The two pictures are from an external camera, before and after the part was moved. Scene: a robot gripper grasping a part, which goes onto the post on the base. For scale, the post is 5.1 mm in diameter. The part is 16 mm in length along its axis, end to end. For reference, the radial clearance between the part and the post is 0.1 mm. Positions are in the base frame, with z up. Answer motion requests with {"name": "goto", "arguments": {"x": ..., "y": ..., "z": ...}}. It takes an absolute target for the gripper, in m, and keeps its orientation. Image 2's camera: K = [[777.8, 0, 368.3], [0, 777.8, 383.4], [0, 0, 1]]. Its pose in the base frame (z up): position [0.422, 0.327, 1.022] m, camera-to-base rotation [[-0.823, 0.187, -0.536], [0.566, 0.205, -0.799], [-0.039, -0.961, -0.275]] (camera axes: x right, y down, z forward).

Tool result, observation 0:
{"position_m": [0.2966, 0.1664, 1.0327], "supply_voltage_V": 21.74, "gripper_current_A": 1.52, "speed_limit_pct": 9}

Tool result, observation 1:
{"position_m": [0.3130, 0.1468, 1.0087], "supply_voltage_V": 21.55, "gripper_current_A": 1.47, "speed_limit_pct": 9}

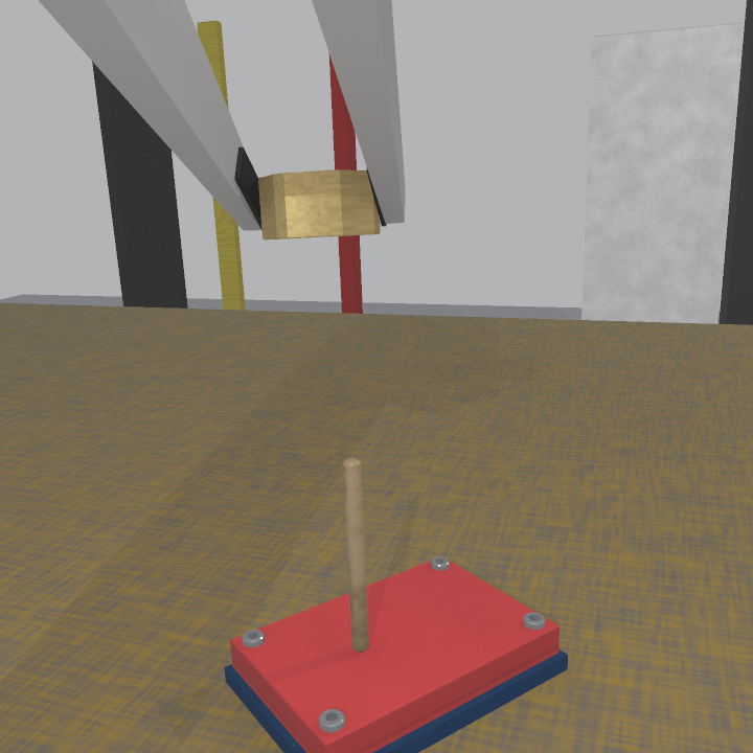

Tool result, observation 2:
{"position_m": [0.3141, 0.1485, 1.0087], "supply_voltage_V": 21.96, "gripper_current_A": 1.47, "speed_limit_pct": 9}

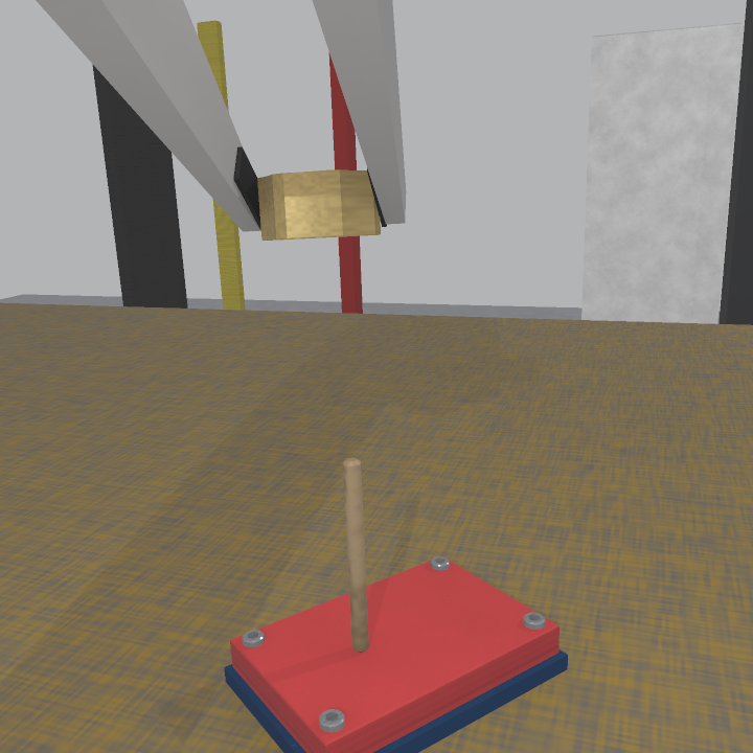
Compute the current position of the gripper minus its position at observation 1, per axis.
[0.0011, 0.0017, 0.0000]
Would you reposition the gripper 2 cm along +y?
{"name": "goto", "arguments": {"x": 0.3141, "y": 0.1685, "z": 1.0087}}
